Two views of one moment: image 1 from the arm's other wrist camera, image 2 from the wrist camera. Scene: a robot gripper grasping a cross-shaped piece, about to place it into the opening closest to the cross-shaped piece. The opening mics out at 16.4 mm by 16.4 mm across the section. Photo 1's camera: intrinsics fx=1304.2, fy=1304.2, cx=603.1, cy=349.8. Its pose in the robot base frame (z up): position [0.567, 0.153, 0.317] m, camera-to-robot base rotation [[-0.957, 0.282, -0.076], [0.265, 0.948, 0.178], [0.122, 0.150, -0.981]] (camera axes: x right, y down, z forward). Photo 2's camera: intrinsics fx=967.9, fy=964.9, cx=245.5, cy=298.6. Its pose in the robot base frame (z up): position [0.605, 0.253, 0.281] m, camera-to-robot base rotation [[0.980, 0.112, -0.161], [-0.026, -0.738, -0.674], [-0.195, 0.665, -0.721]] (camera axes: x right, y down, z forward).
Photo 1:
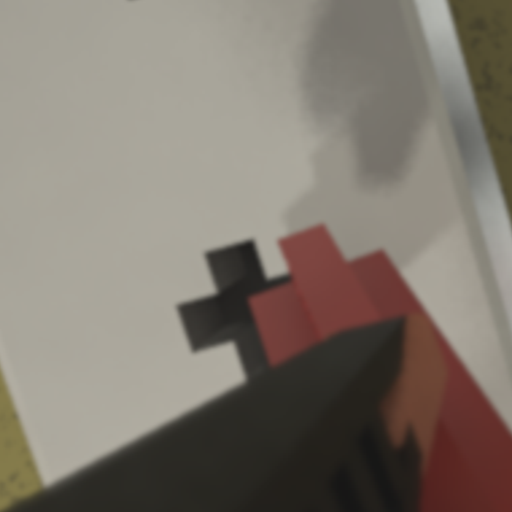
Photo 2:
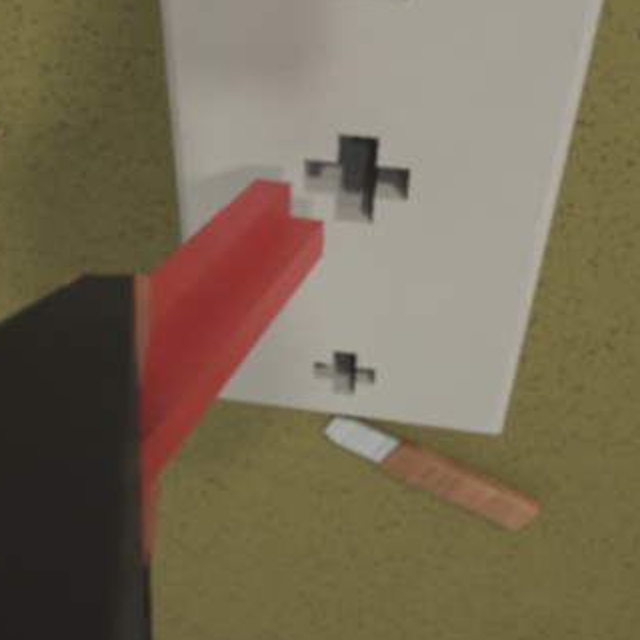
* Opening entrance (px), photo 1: [250, 310]
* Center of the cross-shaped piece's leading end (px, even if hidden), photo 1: [323, 292]
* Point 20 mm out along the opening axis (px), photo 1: [223, 332]
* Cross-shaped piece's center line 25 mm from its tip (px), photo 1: [363, 372]
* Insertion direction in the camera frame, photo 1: [-0.12, -0.15, 0.98]
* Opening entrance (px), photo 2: [355, 180]
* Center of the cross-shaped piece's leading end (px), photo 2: [274, 228]
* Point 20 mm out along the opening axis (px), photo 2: [339, 262]
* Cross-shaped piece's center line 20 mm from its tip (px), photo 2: [224, 283]
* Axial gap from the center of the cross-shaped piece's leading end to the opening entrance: 13.1 mm
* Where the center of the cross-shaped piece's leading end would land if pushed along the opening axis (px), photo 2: [289, 178]
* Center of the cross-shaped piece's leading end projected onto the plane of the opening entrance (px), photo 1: [332, 280]

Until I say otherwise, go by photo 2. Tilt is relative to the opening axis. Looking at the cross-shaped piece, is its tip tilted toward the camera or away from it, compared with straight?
away

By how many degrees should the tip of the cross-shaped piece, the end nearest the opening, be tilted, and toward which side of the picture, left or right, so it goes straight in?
12° to the left

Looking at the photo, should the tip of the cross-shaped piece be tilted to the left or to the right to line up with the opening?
To the left.

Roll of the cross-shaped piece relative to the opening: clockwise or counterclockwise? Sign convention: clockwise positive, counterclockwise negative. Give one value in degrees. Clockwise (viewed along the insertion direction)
-3

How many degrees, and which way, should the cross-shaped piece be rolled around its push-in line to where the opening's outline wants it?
3° clockwise.

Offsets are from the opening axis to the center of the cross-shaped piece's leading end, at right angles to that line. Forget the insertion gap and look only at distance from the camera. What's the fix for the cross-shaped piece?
Move it toward the camera.

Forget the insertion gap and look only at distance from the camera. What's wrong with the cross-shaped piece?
Too far from the camera.
